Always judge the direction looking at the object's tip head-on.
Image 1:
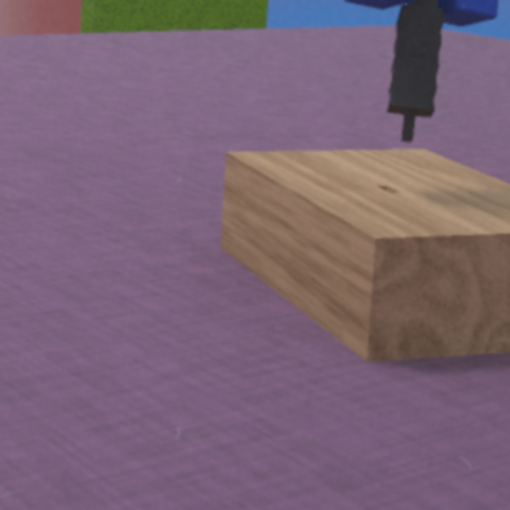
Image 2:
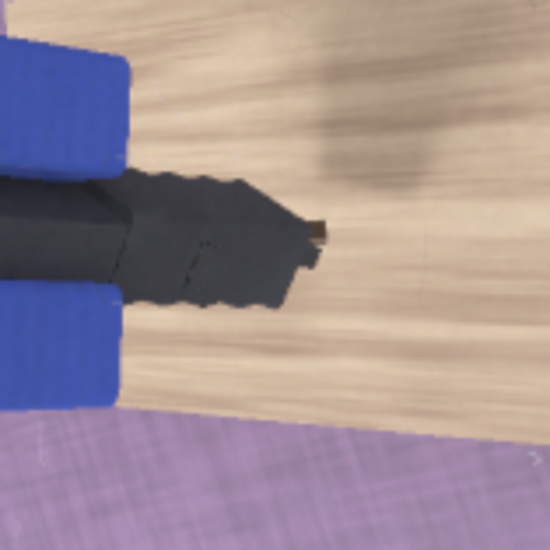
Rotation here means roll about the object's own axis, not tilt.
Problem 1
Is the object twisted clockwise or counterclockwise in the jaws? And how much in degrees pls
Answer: 26° counterclockwise
